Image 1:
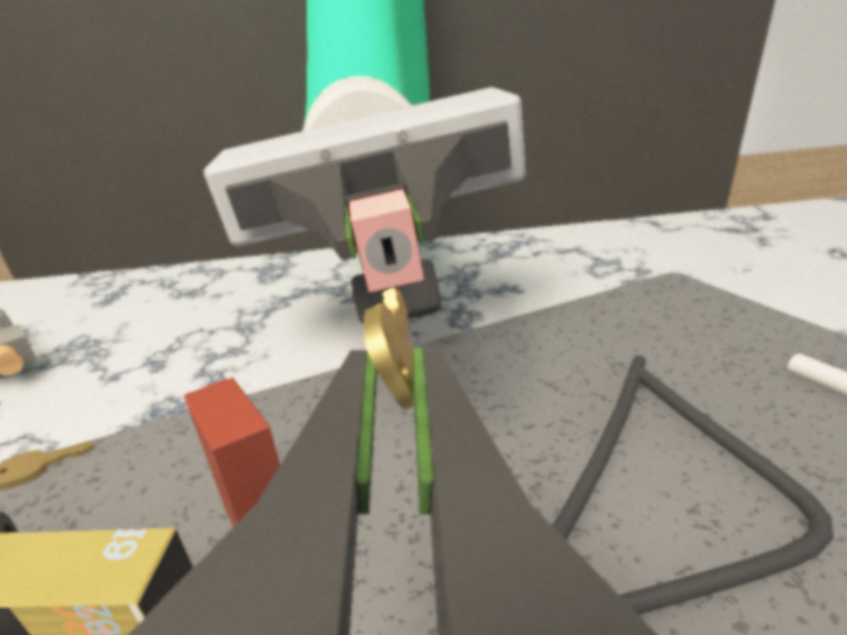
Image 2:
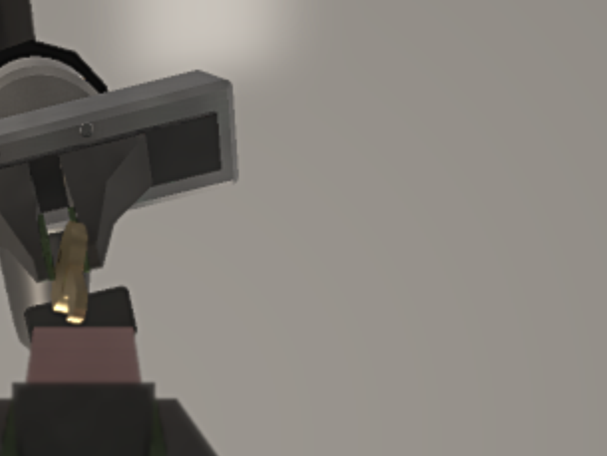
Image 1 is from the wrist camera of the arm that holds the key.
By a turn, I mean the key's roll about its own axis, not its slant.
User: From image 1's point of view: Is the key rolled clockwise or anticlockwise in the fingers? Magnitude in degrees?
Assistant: 27° anticlockwise

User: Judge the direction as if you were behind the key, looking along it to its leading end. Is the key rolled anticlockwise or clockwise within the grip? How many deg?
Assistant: 27° anticlockwise
